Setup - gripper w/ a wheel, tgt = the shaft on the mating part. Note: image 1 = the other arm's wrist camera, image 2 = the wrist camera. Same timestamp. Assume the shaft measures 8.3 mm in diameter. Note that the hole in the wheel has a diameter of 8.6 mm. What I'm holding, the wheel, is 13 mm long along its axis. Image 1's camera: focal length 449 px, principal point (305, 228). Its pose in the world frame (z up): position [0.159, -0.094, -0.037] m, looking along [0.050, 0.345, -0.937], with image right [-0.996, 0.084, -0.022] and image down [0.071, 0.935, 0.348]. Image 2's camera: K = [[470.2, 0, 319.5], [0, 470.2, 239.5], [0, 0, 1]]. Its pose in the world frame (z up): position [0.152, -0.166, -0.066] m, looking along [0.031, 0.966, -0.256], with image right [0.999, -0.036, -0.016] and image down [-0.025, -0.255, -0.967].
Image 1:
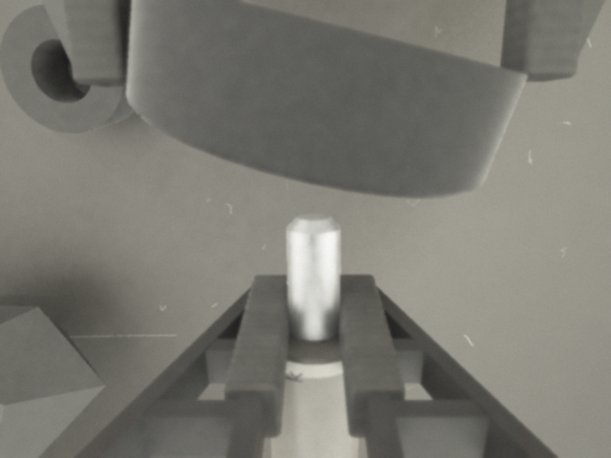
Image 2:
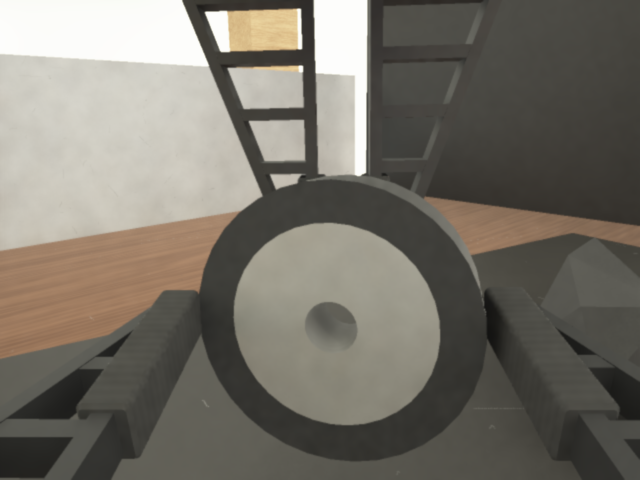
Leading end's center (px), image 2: (348, 301)
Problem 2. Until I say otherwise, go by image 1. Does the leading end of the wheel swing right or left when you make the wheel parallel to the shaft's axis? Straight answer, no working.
Right
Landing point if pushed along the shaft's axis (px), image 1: (310, 223)
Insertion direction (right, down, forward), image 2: [0.03, -0.36, 0.93]
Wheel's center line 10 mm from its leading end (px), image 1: (327, 54)
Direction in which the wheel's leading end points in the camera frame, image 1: [-0.22, 0.89, 0.40]
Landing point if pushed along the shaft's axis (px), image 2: (347, 272)
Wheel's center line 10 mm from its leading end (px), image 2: (335, 320)
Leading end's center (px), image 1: (310, 131)
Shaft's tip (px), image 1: (313, 217)
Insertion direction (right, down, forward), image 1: [0.01, 0.97, 0.25]
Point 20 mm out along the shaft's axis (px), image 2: (347, 341)
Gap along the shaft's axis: 13.0 mm
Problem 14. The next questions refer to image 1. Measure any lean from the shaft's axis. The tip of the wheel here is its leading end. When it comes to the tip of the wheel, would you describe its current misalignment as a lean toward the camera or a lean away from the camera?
Away
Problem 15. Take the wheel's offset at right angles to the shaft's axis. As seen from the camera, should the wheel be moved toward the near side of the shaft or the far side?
far
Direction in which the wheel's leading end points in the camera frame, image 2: [0.27, -0.19, 0.94]
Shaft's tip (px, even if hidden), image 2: (345, 289)
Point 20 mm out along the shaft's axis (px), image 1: (312, 79)
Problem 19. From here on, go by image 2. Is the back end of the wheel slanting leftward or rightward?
It slants leftward.
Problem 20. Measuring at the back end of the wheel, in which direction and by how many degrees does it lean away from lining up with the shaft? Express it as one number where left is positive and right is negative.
+13°
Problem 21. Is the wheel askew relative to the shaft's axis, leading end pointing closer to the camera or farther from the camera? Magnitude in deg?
Farther, 10°
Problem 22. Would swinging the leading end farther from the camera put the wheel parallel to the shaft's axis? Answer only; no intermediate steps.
No
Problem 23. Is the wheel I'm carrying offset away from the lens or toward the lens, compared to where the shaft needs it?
It's offset toward the lens.
